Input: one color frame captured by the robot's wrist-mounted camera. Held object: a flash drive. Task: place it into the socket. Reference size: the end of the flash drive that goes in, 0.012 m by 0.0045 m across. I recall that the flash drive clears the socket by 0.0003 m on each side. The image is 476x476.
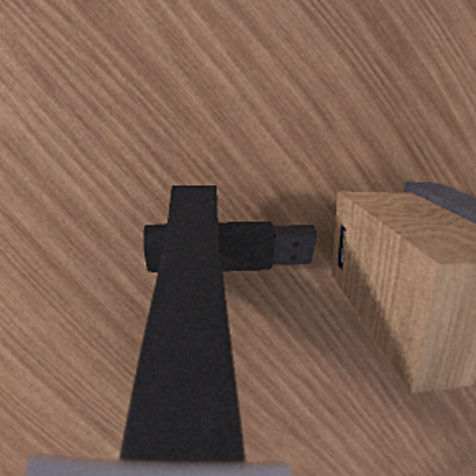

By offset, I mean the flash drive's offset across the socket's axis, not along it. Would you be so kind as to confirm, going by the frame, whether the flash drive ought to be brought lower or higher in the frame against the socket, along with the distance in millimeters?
Lower, 0.9 mm
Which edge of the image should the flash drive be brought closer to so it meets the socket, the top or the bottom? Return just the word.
bottom
